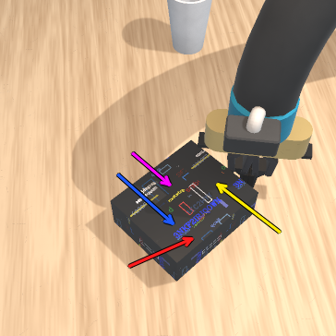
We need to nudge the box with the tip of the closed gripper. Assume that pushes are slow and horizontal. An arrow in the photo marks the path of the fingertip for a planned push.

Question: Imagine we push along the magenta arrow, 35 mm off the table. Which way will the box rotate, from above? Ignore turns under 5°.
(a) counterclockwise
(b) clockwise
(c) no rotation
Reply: c
